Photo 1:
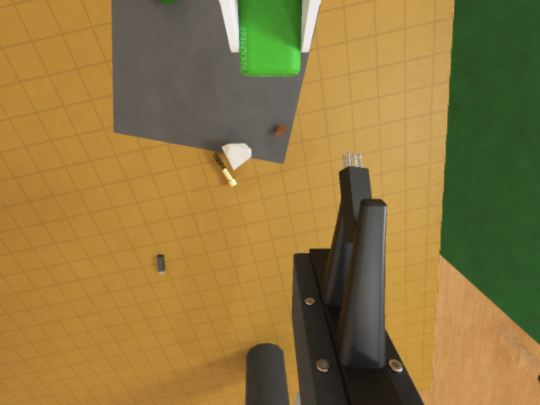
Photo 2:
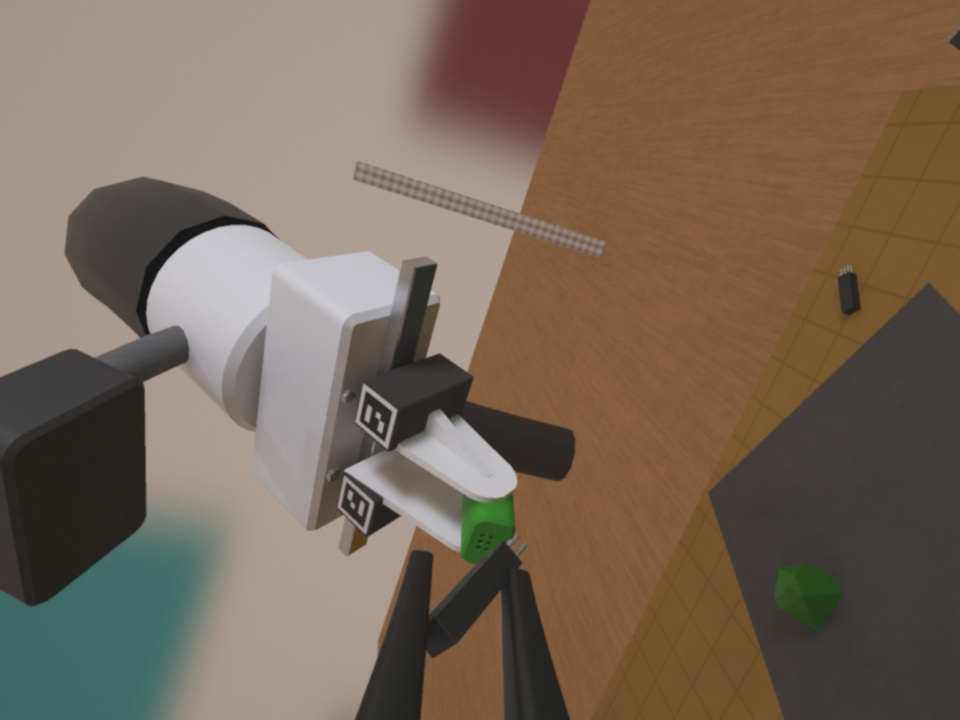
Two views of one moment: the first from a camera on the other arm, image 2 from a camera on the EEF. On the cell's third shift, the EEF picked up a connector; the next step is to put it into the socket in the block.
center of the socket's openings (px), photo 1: (272, 74)
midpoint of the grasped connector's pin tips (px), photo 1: (351, 154)
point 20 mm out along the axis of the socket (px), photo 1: (271, 134)
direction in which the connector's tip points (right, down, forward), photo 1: [-0.03, -0.97, 0.23]
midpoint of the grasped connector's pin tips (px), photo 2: (515, 545)
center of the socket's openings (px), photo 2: (484, 542)
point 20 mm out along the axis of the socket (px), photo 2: (485, 601)
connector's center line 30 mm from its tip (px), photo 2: (441, 630)
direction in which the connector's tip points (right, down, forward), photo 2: [0.51, -0.28, 0.81]
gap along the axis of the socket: 27 mm
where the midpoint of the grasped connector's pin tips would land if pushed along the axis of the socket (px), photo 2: (509, 467)
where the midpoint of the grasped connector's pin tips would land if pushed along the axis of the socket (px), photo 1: (359, 74)
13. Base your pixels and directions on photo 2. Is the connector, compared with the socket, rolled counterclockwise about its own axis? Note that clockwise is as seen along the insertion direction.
no
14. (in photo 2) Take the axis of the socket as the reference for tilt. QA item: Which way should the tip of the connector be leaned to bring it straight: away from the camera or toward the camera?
The tip should be leaned 13.0° toward the camera.
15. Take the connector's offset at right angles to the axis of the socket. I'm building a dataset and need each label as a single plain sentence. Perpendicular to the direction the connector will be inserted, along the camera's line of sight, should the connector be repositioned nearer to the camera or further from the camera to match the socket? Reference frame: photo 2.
It should be repositioned further from the camera.
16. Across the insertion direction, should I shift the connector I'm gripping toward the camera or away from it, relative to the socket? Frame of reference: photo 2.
I should shift it away from the camera.
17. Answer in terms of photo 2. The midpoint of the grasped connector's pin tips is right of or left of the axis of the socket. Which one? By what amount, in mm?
right, 8 mm
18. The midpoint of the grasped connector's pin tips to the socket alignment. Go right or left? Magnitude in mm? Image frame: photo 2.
left, 8 mm
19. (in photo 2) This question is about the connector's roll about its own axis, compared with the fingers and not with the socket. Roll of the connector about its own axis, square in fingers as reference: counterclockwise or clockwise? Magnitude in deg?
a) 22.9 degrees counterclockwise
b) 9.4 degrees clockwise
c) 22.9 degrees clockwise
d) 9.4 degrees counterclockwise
c
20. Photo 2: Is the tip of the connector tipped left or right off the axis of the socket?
right
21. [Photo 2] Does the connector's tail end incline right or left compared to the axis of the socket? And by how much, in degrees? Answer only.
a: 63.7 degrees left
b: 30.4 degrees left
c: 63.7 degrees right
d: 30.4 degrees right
b
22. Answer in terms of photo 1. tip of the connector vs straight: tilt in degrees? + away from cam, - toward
+32.2°
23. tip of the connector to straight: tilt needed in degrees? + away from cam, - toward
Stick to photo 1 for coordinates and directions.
-32.2°
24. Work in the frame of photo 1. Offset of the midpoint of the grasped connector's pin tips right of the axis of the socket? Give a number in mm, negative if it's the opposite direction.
+29
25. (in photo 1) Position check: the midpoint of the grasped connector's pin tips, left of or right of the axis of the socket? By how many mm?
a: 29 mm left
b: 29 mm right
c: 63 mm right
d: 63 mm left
b
